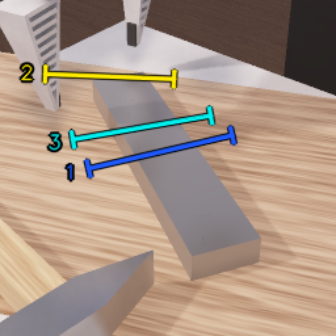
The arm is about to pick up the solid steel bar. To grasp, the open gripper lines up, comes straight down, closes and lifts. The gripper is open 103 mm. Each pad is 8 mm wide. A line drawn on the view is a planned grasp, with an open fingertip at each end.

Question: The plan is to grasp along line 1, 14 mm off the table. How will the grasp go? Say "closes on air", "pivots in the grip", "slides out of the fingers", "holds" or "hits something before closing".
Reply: holds
